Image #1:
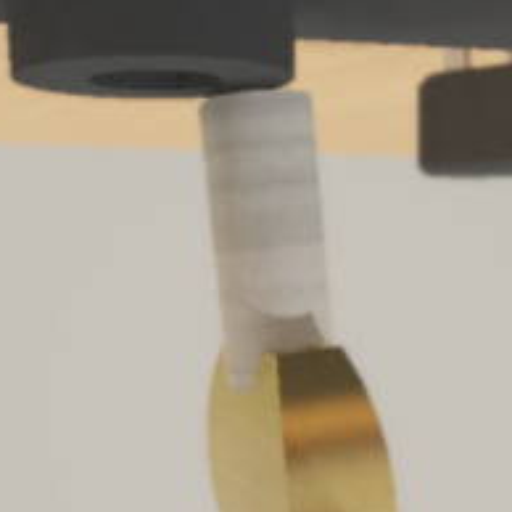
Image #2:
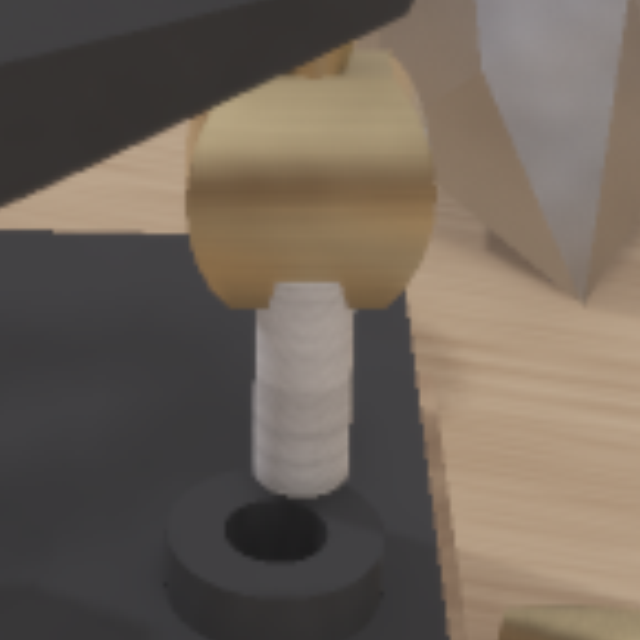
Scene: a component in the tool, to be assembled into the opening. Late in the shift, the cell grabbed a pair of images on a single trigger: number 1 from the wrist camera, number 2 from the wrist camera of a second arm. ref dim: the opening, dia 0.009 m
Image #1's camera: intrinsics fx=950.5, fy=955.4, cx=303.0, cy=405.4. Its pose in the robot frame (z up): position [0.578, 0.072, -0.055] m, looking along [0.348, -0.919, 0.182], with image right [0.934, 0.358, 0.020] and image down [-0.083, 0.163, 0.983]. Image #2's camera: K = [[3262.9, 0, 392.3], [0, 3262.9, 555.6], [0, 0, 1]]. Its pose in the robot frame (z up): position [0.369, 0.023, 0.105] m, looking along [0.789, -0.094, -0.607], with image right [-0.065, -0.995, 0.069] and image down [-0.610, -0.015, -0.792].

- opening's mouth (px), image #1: [155, 80]
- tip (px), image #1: [254, 98]
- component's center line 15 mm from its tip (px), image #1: [275, 306]
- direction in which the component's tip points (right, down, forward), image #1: [-0.09, -0.98, -0.18]
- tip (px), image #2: [300, 472]
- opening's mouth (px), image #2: [276, 531]
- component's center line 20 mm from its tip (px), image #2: [306, 272]
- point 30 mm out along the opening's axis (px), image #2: [293, 234]
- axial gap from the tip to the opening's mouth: 0.6 mm
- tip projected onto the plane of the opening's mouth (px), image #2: [300, 478]
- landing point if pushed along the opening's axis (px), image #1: [254, 89]
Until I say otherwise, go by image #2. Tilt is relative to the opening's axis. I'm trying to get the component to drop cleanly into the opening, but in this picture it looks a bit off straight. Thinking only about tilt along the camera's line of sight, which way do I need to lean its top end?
Toward the camera
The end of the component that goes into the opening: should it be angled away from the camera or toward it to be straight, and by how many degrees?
Away from the camera, 3.9°
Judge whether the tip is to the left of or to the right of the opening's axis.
right
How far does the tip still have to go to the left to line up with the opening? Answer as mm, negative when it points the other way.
+1.8
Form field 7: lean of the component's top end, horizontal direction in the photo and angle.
Left, 1.7°
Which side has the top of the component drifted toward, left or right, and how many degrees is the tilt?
Left, 1.7°
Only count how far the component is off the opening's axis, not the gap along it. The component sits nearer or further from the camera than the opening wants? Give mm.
Further, 7.9 mm.
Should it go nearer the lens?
Yes
